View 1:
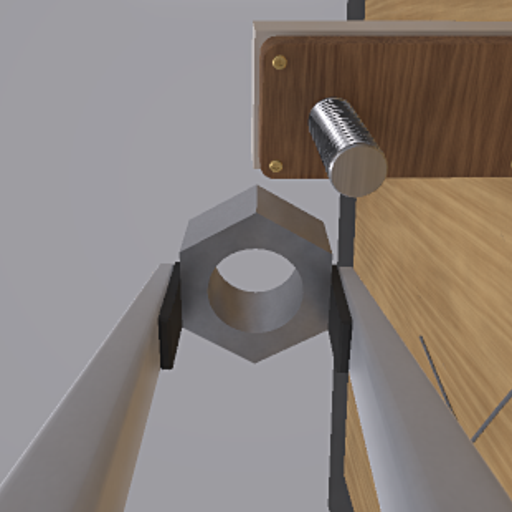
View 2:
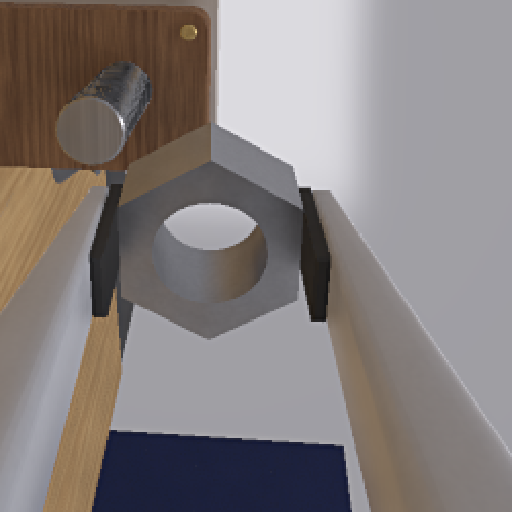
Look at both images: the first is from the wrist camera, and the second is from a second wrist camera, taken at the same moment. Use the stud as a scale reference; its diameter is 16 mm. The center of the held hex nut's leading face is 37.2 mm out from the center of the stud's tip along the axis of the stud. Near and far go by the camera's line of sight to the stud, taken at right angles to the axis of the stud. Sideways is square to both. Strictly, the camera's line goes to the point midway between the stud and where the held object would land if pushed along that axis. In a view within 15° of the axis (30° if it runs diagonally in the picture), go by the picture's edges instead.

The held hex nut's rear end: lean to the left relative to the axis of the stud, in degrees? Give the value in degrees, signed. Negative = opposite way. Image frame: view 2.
-6
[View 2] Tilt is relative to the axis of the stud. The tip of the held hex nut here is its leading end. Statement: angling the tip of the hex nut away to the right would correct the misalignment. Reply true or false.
true
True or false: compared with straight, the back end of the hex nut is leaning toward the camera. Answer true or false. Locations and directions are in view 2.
false
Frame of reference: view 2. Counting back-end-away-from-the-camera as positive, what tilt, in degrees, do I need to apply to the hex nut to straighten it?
-5 degrees
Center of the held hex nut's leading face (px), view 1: [255, 255]
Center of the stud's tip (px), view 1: [358, 172]
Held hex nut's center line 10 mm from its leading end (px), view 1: [255, 281]
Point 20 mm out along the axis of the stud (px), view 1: [378, 209]
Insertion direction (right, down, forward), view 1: [-0.04, -0.44, 0.90]
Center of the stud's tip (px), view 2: [89, 131]
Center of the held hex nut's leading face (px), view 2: [210, 205]
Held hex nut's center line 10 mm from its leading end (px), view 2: [209, 240]
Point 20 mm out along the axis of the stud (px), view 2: [64, 163]
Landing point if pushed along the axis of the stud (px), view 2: [220, 135]
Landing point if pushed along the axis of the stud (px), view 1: [248, 173]
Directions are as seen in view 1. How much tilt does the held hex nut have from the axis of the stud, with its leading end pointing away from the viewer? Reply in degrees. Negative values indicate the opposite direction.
+7
